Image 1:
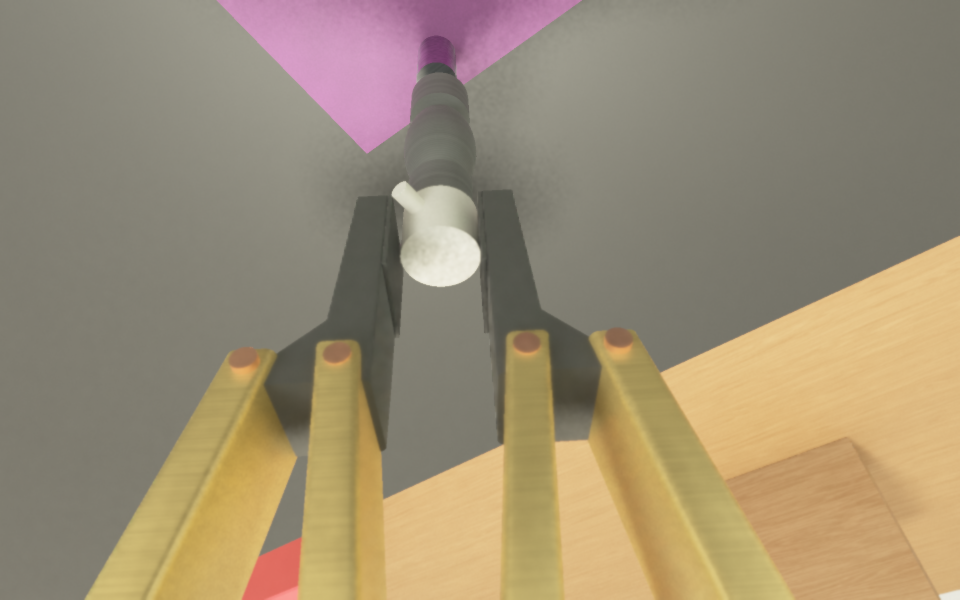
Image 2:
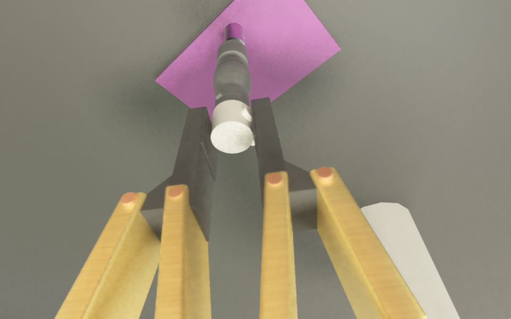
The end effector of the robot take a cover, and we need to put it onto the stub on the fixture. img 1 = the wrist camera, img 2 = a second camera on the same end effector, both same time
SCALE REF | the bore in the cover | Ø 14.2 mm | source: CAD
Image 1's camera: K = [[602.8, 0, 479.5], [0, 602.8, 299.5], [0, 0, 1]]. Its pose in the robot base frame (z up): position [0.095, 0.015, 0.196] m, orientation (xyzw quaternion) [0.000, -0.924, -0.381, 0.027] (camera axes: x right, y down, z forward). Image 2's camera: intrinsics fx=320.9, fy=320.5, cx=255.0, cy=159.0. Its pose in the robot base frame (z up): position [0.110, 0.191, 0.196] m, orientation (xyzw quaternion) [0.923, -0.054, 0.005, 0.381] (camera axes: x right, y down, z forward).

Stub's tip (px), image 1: (436, 82)
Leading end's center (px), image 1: (439, 99)
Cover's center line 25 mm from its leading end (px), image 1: (440, 141)
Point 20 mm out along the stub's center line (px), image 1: (436, 112)
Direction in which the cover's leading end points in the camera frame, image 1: [-0.05, -0.70, 0.71]
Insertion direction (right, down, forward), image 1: [-0.05, -0.70, 0.71]
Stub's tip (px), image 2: (234, 47)
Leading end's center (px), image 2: (232, 54)
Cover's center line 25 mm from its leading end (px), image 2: (232, 76)
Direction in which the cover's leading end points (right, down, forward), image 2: [-0.05, -0.70, 0.71]
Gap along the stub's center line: 10.1 mm
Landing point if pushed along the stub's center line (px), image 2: (232, 46)
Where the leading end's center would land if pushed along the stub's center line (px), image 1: (439, 85)
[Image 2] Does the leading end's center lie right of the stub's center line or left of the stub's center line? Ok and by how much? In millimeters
1.1 mm left
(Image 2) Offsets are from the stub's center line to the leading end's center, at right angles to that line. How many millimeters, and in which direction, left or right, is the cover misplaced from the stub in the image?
1.1 mm, left
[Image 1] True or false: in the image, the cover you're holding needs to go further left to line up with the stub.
True
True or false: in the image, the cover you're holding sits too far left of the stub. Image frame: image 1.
False
